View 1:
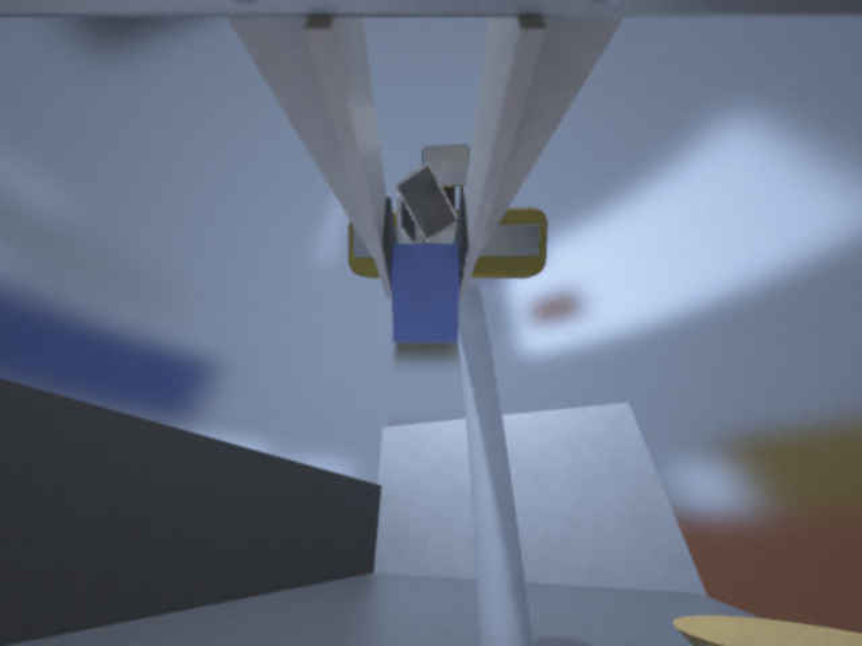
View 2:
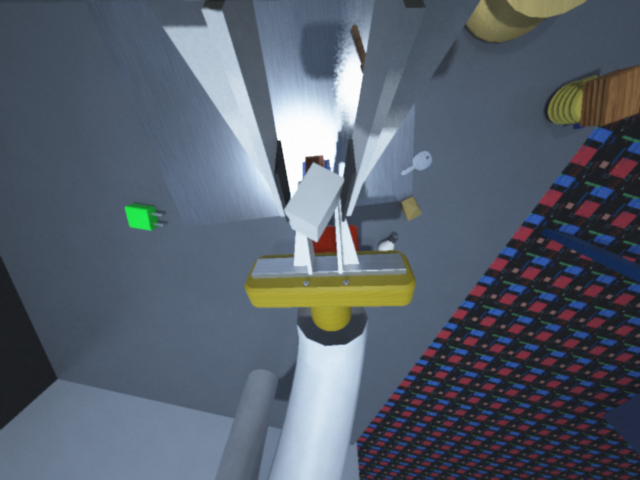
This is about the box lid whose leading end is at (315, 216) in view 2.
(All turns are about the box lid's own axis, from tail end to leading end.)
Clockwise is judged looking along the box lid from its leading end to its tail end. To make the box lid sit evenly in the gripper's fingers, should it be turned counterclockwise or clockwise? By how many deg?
Clockwise, 29°

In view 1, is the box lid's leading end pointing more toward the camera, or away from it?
Toward

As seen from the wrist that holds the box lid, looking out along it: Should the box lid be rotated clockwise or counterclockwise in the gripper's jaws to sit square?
Counterclockwise

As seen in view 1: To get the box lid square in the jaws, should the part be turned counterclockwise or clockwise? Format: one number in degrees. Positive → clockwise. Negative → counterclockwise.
29

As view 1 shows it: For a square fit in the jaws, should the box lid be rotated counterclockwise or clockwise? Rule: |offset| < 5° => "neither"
Clockwise
